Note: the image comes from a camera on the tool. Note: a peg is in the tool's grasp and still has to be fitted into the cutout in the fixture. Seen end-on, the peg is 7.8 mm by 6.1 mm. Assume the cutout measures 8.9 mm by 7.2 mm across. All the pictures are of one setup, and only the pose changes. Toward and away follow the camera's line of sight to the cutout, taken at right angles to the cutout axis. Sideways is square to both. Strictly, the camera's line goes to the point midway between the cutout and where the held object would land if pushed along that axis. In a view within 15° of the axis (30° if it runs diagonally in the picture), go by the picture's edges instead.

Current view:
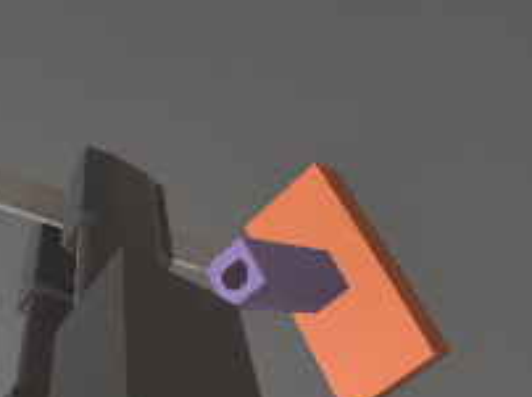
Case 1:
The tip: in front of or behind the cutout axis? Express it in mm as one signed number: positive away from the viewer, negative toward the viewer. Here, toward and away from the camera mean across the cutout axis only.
3.2
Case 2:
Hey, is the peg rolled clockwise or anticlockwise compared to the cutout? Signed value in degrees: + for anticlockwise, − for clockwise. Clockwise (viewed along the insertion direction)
-2
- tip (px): (202, 255)

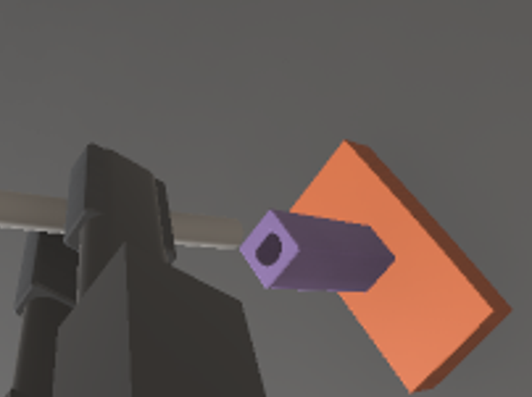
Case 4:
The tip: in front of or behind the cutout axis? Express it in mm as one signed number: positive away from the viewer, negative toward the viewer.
3.1
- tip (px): (234, 233)

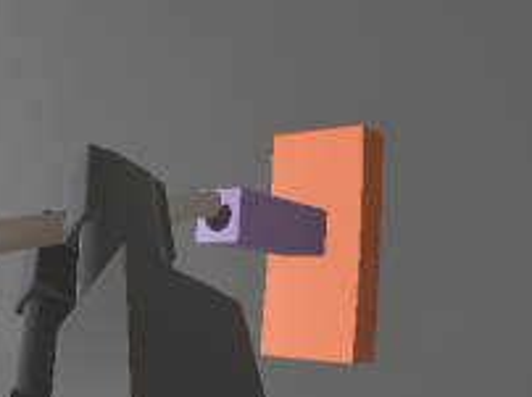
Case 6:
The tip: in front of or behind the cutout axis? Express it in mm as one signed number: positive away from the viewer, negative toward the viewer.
-4.0
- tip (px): (210, 201)

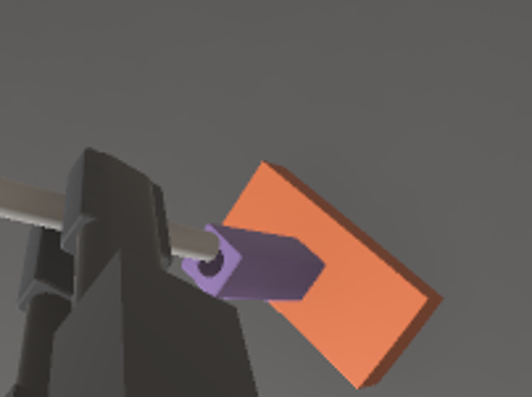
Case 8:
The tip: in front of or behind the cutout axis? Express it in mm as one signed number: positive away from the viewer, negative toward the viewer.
-3.1
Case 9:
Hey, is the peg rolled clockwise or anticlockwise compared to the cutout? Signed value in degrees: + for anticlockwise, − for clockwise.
-6
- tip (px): (209, 246)

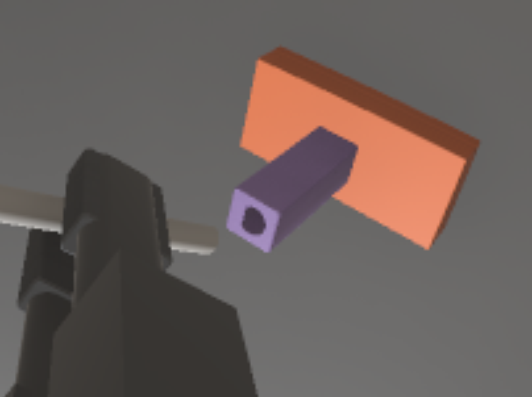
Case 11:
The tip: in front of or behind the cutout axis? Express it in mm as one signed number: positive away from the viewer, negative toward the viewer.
1.7
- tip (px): (208, 239)

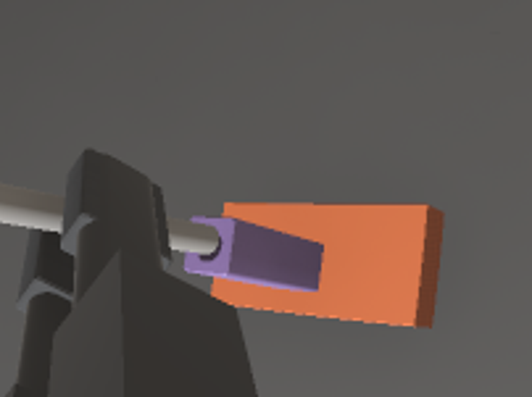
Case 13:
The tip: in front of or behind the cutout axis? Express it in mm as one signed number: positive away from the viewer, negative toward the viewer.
-0.8
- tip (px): (208, 239)

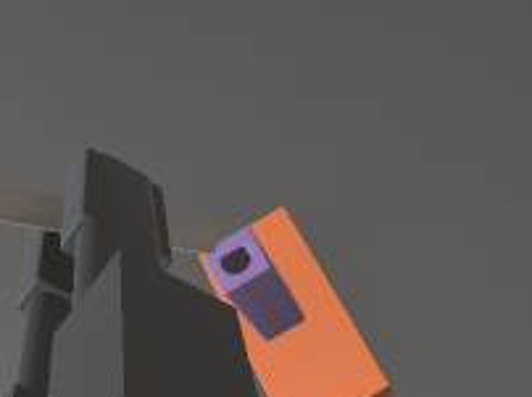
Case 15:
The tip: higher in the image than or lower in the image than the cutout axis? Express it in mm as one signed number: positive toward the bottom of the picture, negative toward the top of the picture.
-1.2
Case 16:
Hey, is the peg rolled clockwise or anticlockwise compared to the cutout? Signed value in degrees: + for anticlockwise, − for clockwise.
-1
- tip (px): (208, 239)
